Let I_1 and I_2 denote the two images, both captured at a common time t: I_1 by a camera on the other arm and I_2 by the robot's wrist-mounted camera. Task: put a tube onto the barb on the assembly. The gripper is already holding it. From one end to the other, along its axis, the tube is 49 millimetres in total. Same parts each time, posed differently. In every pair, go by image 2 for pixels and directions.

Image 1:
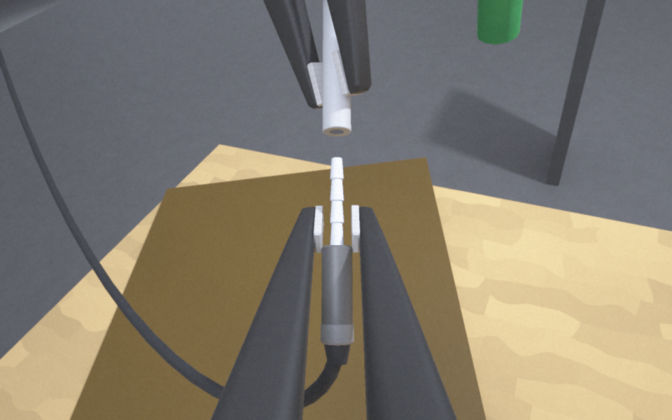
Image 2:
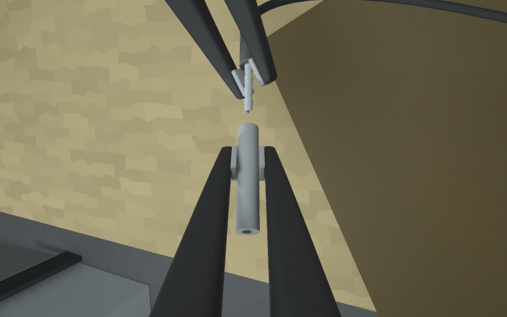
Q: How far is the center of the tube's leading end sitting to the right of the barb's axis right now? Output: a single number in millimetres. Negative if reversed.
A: 0.0
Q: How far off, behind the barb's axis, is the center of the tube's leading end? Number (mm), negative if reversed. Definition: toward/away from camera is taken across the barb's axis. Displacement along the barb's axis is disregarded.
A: 0.0
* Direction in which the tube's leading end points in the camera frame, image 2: [0.00, -0.88, 0.48]
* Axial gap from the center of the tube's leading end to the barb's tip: 9.3 mm

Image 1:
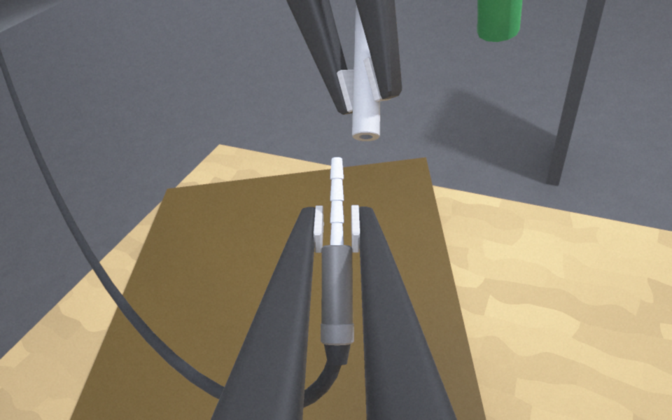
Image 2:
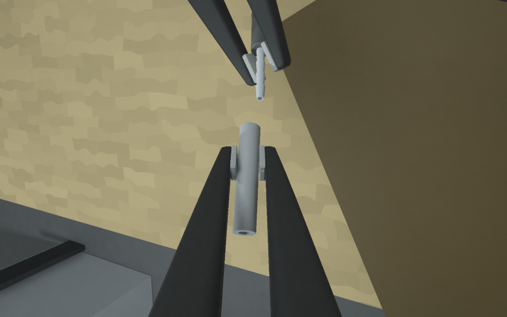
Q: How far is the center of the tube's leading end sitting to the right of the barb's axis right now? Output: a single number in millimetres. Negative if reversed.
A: -4.3
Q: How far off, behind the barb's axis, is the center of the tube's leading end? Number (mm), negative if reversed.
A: 9.9
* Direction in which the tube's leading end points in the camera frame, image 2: [0.04, -0.90, 0.44]
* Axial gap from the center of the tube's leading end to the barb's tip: 9.0 mm

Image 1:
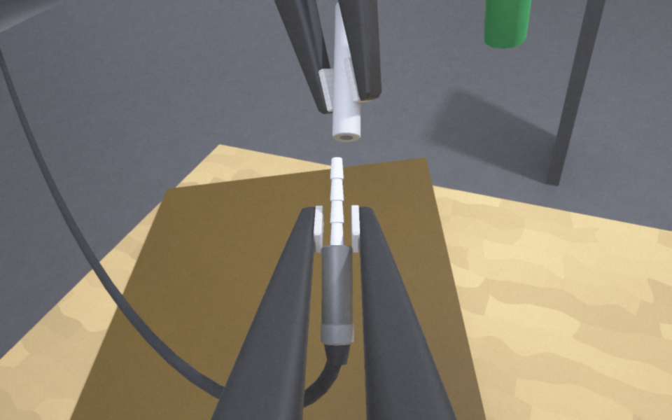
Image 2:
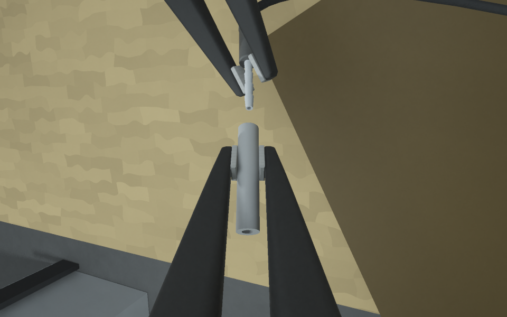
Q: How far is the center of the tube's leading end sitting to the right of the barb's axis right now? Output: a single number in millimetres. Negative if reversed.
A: -0.6
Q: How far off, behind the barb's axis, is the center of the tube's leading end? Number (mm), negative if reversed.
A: 4.1
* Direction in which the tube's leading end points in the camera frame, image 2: [0.00, -0.88, 0.48]
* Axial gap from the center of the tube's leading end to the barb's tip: 8.2 mm

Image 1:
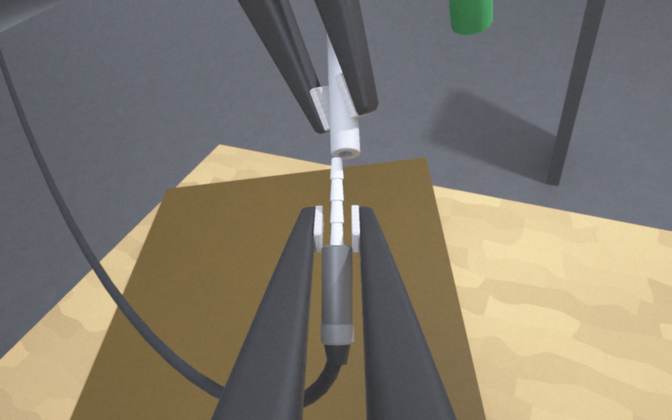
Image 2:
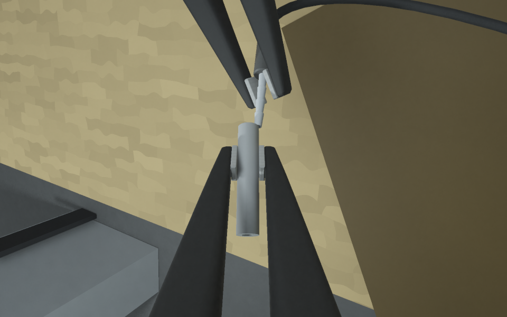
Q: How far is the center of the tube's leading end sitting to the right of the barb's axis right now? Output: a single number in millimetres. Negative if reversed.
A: -4.3
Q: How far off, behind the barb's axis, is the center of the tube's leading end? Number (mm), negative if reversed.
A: -0.2
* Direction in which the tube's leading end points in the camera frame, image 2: [0.00, -0.93, 0.36]
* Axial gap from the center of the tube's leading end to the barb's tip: 0.6 mm
